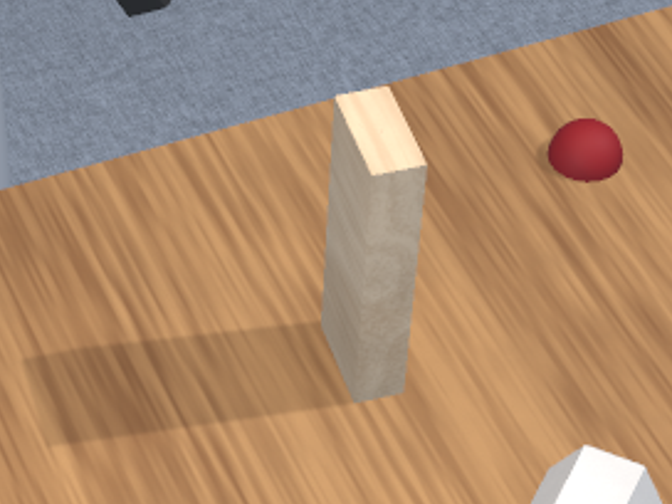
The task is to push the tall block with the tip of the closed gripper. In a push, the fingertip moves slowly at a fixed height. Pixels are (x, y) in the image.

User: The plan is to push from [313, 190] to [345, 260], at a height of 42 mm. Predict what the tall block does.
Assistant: It slides along with almost no turn.
